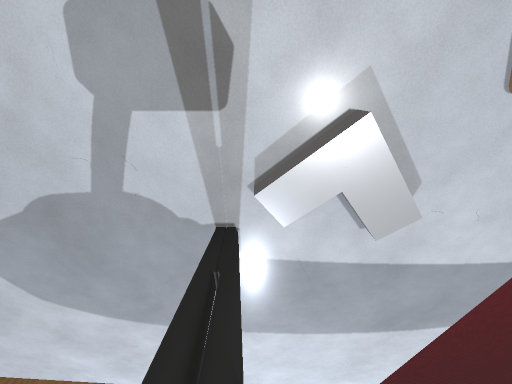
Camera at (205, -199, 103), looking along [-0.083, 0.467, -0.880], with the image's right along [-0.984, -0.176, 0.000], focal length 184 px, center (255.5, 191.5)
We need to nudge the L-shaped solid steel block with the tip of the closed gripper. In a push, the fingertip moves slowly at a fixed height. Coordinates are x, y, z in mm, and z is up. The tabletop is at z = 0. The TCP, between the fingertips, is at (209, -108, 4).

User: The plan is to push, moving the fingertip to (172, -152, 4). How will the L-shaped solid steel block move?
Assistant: It slides, and turns clockwise by about 15° (seen from above).
